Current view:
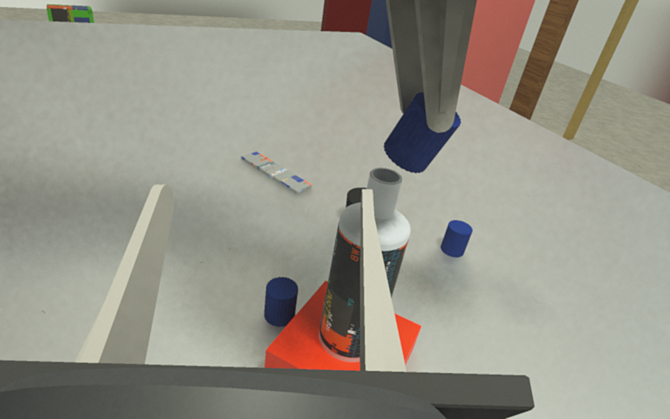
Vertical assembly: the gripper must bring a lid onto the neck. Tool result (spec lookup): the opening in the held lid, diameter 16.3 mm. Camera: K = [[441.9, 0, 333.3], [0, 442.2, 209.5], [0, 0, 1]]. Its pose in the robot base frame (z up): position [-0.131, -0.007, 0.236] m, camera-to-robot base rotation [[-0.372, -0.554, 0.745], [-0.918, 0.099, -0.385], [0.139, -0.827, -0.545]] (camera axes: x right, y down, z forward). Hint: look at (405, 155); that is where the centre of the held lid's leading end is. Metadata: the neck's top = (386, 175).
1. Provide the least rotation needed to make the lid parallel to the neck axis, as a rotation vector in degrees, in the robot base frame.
[-11, 16, 0]
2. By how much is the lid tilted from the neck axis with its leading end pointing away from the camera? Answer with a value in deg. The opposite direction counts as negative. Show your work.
Leading end at (405, 155)
10 mm back along its center line: (417, 138)
If it were straight, that would be at (410, 134)
The difference has a component of 1.1 px closer to the camera
At about 0.89 px/mm, that's 1.1 / 0.89 = 1.2 mm
Its top leans asin(1.2 / 10) = 7° that way, so its leading end points farther from the camera
=> +7
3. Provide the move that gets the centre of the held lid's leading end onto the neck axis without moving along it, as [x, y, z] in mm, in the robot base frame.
[9.7, 0.7, 0.0]
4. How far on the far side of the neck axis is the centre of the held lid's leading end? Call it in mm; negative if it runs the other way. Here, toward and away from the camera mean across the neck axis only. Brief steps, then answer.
Leading end at (405, 155), neck at (386, 175)
Gap along the axis ≈ 15.5 mm
Pushed straight on, it lands at (397, 185)
Its miss has a component of 7.5 px closer to the camera
Scale that way ≈ 1.0 px/mm
Offset = 7.5 / 1.0 = 7.5 mm
=> -7.5
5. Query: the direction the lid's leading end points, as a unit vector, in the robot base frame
[0.28, 0.19, -0.94]
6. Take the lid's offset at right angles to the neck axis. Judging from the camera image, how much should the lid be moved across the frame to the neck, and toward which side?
6.2 mm toward the left
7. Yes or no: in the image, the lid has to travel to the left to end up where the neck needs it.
Yes
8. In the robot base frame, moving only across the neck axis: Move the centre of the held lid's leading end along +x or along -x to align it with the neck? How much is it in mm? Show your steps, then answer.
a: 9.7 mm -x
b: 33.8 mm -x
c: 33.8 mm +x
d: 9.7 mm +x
Move right ≈ -6.2 mm, along [-0.57, -0.82, 0.00]
Move farther from the camera ≈ 7.5 mm, along [0.82, -0.57, 0.00]
x: -6.2 × -0.57 + 7.5 × 0.82 = 9.7 mm
=> d
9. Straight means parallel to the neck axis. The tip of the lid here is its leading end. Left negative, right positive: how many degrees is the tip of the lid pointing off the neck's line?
-19°
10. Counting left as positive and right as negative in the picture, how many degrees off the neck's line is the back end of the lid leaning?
-19°
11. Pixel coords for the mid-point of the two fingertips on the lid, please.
(425, 123)
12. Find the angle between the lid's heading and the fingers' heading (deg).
34°
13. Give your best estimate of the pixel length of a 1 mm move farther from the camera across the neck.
1.0
